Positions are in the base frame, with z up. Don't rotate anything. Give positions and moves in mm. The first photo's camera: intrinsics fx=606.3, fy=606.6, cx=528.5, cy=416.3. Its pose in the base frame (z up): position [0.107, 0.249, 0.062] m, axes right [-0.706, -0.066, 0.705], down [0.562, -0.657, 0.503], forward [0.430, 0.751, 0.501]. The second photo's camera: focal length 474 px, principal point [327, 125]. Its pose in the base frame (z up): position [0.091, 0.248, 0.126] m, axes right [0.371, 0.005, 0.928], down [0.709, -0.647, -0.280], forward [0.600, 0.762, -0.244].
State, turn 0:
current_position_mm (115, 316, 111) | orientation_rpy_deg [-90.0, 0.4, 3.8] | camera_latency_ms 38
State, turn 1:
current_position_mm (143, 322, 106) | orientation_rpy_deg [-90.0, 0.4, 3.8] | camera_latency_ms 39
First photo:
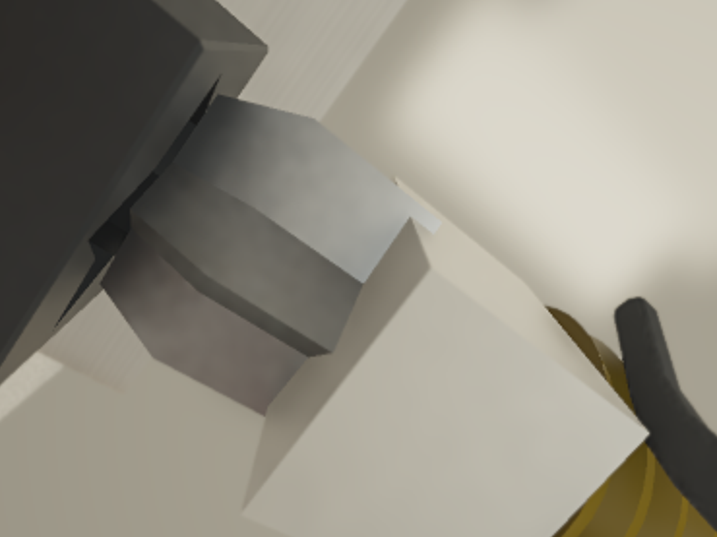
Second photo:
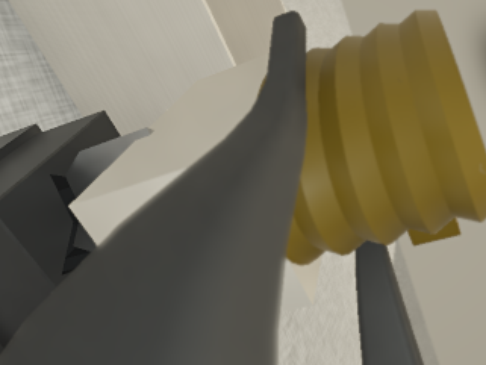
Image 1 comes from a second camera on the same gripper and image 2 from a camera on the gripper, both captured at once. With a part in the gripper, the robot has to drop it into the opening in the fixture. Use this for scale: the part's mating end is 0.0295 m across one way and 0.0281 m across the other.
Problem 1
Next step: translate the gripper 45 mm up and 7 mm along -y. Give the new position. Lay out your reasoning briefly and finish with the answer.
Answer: Now at (143, 322, 106)
Move by (0, -7, 45)
x: 143 + 0 = 143
y: 322 - 7 = 315
z: 106 + 45 = 151
Answer: (143, 315, 151)
